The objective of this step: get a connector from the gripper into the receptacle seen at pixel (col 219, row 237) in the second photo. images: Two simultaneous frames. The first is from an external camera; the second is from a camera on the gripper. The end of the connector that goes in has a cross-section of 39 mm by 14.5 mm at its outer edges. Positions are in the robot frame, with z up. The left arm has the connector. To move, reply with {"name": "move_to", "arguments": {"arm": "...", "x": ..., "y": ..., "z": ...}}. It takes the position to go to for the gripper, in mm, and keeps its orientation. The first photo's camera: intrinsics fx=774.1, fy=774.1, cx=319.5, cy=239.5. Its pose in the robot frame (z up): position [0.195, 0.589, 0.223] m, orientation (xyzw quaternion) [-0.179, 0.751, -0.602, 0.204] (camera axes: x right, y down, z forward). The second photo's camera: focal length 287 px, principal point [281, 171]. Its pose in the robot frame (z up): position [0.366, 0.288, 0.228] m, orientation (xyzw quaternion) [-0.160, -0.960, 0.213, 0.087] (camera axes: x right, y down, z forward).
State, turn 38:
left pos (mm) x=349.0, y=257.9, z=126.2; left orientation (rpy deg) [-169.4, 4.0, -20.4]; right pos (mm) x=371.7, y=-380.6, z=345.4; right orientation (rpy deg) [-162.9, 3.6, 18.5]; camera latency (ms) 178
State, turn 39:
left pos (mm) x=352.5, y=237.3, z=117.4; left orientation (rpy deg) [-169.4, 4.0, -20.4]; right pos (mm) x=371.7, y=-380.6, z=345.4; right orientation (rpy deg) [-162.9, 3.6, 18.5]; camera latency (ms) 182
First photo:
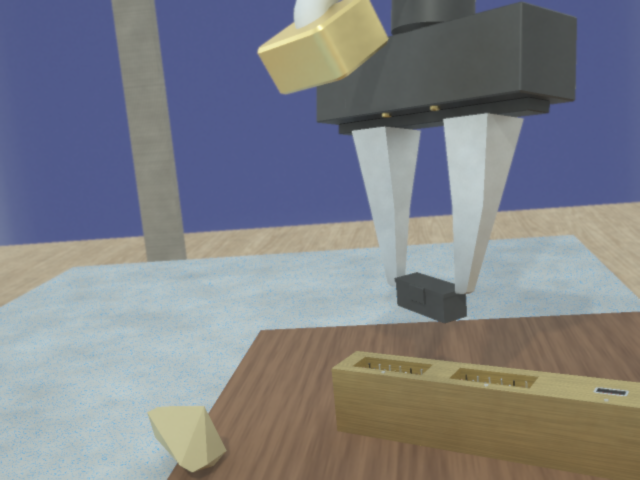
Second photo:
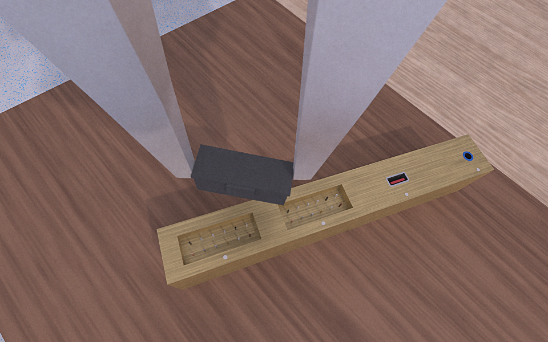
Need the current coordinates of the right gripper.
x=371.7, y=-380.6, z=345.4
